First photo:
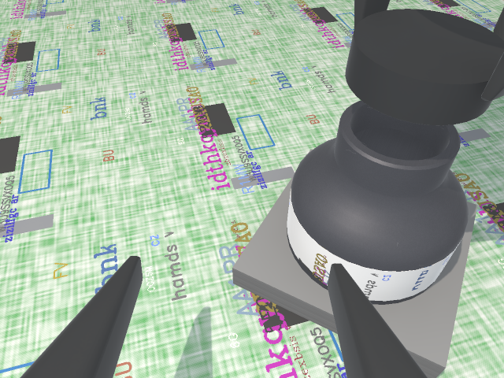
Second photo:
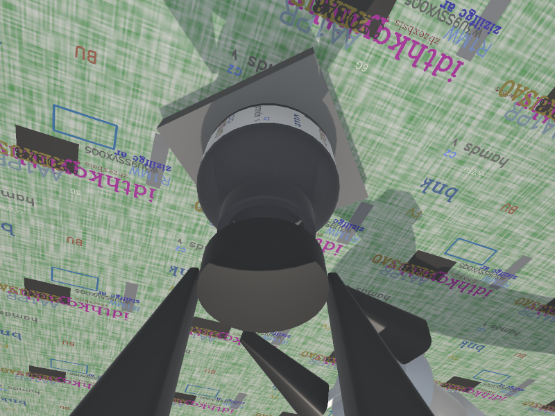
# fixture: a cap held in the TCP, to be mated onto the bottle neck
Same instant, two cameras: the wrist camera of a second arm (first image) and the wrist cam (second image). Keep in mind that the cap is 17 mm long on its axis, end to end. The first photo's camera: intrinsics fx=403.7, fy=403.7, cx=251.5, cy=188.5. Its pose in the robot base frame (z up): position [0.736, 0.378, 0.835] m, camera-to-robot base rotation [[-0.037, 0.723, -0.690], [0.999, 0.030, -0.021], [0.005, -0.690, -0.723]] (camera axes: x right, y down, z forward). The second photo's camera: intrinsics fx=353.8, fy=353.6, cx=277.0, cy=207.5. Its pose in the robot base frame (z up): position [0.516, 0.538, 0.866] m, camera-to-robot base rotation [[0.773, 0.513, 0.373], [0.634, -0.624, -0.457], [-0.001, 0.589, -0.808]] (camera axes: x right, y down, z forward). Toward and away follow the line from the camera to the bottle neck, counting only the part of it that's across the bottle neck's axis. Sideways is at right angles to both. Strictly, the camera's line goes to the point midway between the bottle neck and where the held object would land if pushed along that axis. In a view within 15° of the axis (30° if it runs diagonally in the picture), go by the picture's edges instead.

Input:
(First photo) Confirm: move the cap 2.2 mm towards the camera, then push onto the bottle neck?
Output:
Yes. It's already straight, so go ahead.
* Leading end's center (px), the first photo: (415, 81)
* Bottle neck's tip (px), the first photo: (399, 127)
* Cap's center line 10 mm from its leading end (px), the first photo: (423, 59)
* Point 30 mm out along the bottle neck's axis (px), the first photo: (419, 66)
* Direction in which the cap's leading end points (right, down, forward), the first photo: [-0.02, 0.68, 0.74]
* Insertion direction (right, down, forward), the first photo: [-0.01, 0.69, 0.72]
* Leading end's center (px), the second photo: (263, 264)
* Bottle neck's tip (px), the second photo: (266, 237)
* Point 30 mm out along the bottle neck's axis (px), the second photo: (264, 280)
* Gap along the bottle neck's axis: 22.3 mm
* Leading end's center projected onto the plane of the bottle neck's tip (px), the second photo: (265, 234)
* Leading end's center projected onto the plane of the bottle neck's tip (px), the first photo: (401, 125)
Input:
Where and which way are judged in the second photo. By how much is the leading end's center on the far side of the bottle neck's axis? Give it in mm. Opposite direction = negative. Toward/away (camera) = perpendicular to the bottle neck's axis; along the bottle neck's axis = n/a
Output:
-2.1
